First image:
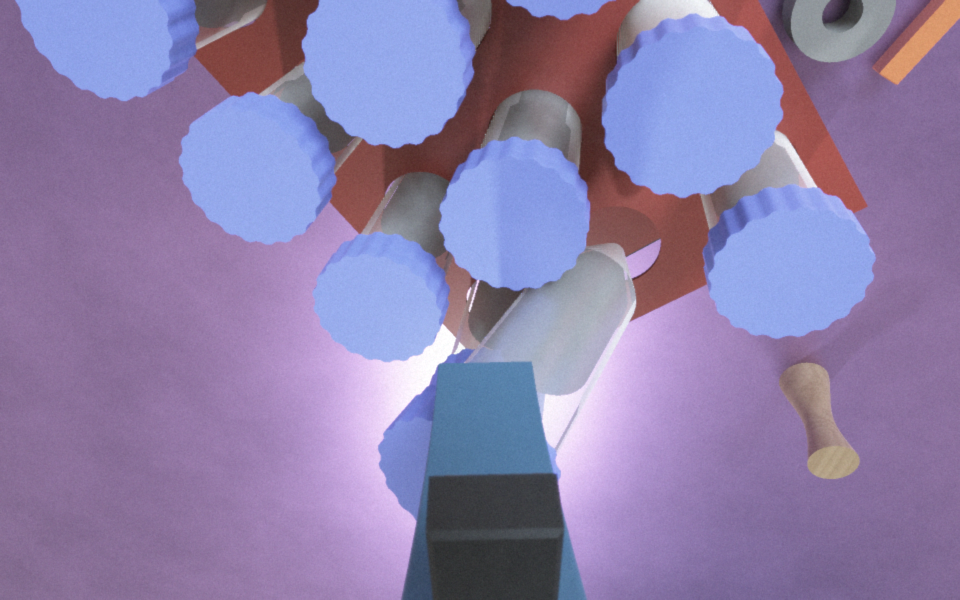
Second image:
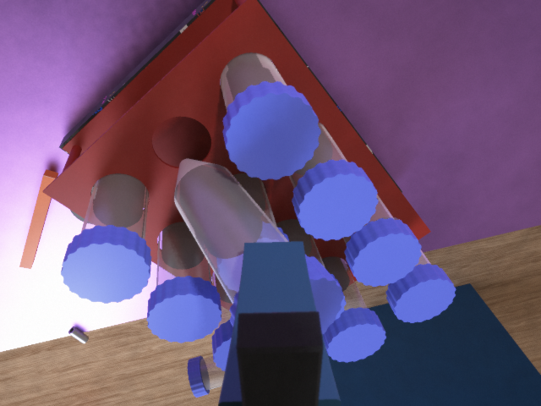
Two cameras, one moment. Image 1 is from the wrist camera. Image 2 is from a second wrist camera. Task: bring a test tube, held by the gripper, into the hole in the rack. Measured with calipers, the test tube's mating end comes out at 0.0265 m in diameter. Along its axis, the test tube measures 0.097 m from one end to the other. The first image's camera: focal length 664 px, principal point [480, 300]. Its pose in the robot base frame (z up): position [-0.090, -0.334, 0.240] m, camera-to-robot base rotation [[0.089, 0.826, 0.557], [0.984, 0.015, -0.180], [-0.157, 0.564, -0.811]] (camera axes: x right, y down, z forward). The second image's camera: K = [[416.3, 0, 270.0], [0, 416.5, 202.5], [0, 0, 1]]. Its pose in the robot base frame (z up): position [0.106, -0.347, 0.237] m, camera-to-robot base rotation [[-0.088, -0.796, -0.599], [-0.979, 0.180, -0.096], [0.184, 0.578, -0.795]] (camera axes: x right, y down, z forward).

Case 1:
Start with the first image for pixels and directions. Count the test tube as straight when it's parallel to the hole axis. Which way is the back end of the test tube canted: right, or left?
It's canted left.

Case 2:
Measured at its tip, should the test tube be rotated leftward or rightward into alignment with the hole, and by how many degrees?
Leftward, 17.3°

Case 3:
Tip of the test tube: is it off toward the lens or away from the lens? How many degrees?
Away from the lens, 3.3°

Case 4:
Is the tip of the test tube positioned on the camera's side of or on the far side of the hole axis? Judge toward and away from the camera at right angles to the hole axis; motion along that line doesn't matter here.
Camera's side

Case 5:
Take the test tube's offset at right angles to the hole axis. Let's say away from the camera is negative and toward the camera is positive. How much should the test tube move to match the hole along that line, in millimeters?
-5 mm
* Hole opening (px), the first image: [615, 246]
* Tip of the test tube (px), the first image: [613, 253]
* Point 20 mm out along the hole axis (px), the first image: [615, 281]
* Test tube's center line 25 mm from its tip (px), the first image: [584, 295]
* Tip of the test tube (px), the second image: [186, 165]
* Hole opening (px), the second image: [182, 143]
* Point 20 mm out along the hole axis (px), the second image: [182, 165]
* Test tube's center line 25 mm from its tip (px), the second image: [206, 193]
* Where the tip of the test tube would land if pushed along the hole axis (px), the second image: [185, 152]
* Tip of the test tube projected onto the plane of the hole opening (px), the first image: [613, 232]
